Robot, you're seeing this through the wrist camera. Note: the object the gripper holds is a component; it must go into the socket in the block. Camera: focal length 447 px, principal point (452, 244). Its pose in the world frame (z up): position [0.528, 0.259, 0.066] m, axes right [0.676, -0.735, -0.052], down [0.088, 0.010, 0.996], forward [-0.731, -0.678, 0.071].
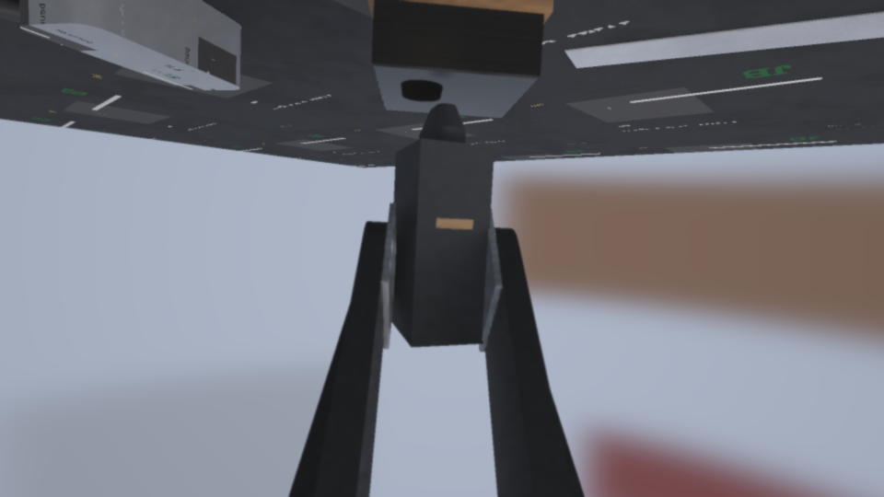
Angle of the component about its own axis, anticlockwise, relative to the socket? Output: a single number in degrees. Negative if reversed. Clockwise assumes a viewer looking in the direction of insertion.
-14

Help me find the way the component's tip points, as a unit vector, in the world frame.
[0.00, 0.00, -1.00]

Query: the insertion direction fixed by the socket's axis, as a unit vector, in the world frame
[0.00, 0.00, -1.00]

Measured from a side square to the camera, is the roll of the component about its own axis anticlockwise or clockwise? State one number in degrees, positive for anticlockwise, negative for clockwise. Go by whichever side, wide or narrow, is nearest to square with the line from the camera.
-17

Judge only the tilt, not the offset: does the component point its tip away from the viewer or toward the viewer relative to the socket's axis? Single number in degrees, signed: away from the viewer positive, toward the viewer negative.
0

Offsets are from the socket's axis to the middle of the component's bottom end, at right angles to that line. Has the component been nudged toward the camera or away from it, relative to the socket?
Toward it

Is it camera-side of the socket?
Yes.

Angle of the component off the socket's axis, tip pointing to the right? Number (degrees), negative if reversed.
0

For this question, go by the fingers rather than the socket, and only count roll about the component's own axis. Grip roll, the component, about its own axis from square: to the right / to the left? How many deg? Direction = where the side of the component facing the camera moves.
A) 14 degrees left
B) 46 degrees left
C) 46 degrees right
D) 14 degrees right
D

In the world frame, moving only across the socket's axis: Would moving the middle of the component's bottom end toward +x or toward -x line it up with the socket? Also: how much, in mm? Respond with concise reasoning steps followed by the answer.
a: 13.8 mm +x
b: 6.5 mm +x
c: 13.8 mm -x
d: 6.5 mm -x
Move to the right ≈ -5.0 mm, along [0.63, -0.77, 0.00]
Move away from the viewer ≈ 4.3 mm, along [-0.77, -0.63, 0.00]
x: -5.0 × 0.63 + 4.3 × -0.77 = -6.5 mm
Answer: d
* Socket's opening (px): (421, 91)
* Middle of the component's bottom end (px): (442, 108)
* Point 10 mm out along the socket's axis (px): (419, 134)
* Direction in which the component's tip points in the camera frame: [0.05, -1.00, -0.07]
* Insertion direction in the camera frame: [0.05, -1.00, -0.07]
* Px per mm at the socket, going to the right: 4.3
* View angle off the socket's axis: 75 degrees
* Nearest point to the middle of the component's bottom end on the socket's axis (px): (420, 110)
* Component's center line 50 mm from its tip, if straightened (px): (431, 325)
